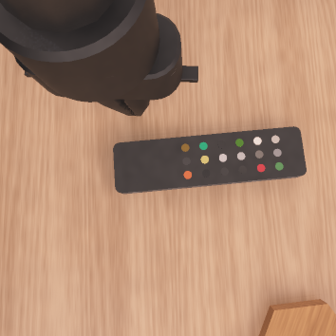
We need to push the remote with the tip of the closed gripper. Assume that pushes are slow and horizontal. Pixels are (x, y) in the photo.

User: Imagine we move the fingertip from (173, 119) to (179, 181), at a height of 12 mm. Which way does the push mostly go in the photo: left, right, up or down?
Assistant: down

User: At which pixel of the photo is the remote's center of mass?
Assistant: (208, 160)

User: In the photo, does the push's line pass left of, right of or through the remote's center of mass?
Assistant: Left of it

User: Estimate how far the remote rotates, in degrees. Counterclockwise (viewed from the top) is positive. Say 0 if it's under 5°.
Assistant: 26
